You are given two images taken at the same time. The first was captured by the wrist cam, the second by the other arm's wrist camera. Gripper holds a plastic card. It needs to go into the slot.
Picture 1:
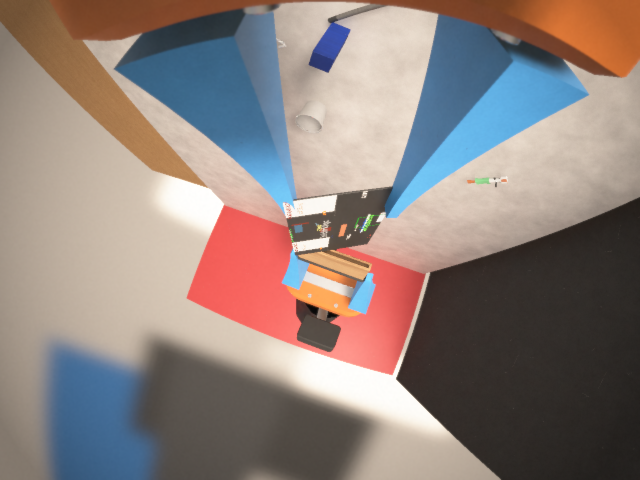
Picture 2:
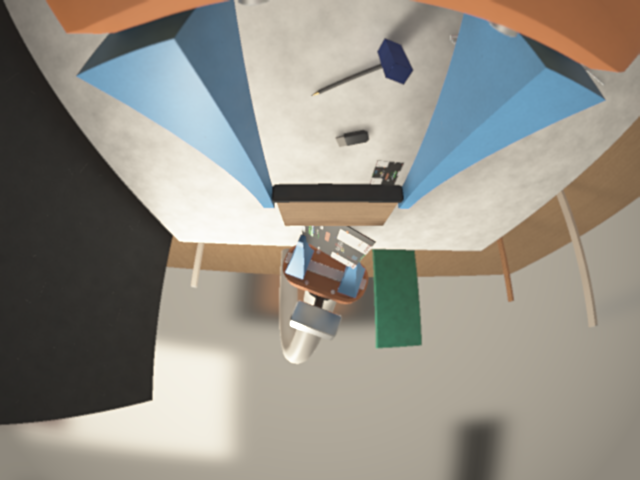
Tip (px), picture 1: (331, 249)
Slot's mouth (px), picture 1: (333, 253)
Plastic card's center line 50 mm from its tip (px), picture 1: (337, 223)
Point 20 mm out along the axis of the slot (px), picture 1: (334, 245)
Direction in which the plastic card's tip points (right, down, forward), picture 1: [-0.02, 0.33, 0.94]
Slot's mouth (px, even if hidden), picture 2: (334, 221)
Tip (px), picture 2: (337, 220)
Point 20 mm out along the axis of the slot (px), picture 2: (332, 232)
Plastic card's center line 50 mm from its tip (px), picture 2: (330, 243)
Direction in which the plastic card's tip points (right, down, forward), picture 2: [0.03, -0.30, -0.95]
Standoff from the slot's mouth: 2.8 mm
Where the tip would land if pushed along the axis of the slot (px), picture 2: (337, 218)
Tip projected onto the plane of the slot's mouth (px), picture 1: (331, 250)
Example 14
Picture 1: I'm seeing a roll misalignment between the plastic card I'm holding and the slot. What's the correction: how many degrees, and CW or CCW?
30.5° CW
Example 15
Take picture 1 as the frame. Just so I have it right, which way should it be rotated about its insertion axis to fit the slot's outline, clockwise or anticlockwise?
Clockwise
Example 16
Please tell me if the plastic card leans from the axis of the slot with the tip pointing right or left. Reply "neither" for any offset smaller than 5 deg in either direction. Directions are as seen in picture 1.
neither
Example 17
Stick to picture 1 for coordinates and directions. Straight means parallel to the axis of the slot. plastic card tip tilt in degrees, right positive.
-2.0
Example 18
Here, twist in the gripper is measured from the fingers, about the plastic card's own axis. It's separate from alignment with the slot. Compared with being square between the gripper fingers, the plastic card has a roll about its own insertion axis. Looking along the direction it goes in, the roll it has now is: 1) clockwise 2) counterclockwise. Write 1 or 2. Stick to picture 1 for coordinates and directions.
2
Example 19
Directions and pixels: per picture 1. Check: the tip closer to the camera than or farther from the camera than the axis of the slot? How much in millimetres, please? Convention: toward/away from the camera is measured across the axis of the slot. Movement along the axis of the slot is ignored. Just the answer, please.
Farther, 2.3 mm
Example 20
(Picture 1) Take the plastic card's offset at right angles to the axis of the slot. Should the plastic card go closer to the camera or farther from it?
Closer
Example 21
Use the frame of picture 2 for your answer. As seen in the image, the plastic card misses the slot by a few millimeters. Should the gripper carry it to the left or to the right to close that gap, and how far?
To the left, 1.7 mm
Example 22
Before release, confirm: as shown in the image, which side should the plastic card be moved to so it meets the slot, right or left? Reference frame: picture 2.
Left
